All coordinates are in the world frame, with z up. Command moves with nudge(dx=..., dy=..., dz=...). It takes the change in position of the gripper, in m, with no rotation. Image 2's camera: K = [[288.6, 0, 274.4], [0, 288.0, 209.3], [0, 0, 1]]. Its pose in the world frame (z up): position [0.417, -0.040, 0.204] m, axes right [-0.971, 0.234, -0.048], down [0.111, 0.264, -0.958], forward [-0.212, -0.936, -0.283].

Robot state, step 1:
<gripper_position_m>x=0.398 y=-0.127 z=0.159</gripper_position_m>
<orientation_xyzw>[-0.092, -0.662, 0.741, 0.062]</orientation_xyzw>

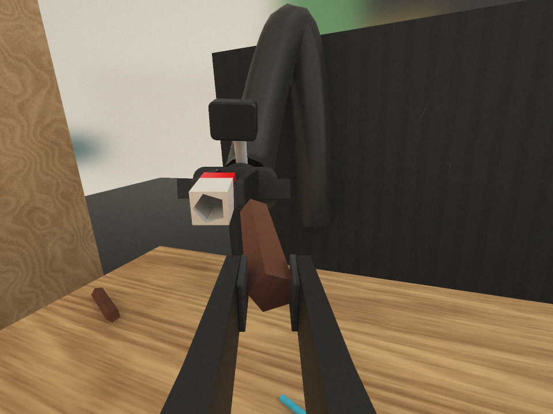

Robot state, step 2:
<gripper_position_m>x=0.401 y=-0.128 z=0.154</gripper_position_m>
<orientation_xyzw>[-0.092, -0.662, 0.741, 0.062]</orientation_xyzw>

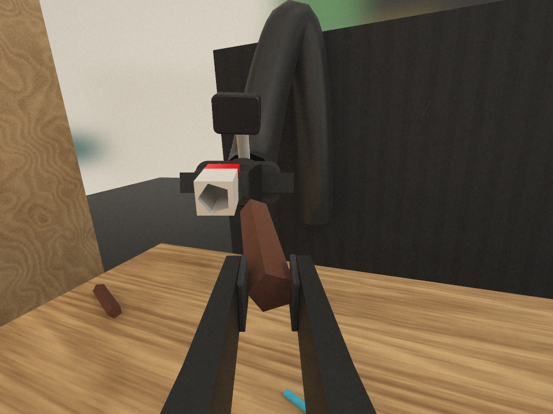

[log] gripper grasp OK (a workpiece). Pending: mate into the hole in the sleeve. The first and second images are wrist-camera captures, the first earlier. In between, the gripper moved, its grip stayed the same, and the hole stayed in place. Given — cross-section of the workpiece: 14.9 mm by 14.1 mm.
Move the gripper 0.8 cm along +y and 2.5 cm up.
nudge(dx=0.000, dy=0.008, dz=0.025)

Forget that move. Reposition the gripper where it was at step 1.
nudge(dx=-0.003, dy=0.001, dz=0.005)
